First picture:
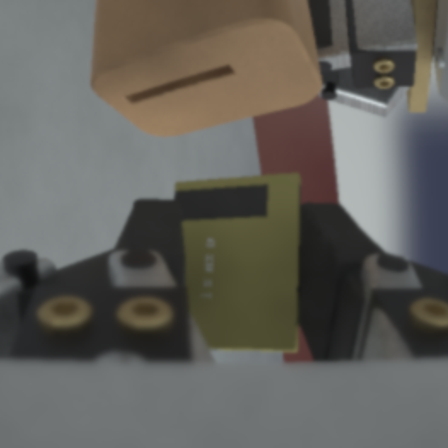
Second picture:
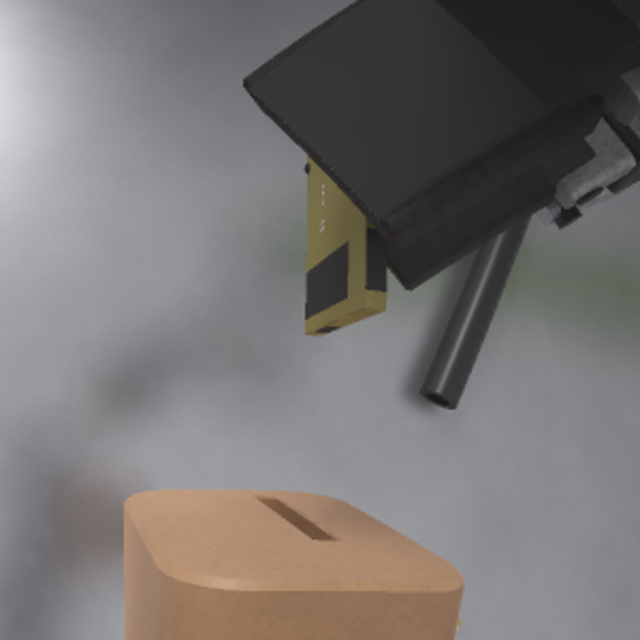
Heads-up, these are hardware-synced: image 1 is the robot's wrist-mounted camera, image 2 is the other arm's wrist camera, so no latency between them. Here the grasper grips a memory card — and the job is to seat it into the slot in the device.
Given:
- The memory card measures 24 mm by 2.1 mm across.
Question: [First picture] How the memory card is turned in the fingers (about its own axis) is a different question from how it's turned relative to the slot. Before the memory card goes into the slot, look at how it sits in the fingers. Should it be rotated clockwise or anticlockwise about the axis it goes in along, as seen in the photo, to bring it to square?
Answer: It should be rotated clockwise.
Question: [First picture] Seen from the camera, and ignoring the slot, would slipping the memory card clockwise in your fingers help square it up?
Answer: Yes
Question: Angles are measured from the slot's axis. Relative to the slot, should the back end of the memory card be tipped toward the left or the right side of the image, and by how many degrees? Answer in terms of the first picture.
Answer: Toward the right side, 5 degrees
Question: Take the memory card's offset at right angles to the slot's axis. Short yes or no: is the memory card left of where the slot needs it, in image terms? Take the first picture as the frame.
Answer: No
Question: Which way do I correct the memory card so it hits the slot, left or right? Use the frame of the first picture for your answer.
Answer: left
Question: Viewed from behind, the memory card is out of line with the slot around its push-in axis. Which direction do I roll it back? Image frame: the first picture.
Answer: Counterclockwise
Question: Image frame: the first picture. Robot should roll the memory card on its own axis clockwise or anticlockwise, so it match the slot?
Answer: anticlockwise
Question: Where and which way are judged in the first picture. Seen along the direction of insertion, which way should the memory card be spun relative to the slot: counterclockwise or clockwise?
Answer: It should be spun counterclockwise.
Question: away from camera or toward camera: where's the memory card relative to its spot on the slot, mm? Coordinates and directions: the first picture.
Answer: toward camera, 5 mm
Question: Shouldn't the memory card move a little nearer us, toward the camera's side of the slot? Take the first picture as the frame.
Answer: No
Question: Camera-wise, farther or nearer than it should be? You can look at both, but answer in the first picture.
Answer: Nearer
